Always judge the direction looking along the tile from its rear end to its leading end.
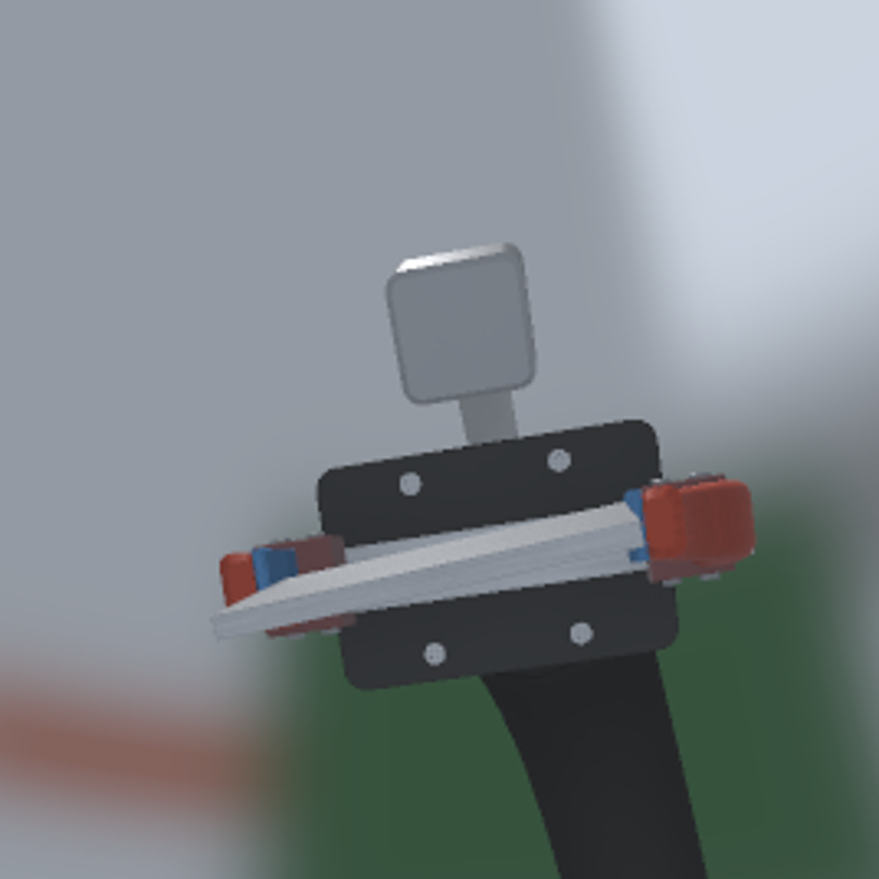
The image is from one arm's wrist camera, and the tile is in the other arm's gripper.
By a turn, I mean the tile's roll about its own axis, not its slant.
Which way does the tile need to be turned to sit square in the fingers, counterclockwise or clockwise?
Counterclockwise
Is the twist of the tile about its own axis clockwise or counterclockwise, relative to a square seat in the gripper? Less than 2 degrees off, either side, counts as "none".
Clockwise
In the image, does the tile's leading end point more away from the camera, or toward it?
Toward
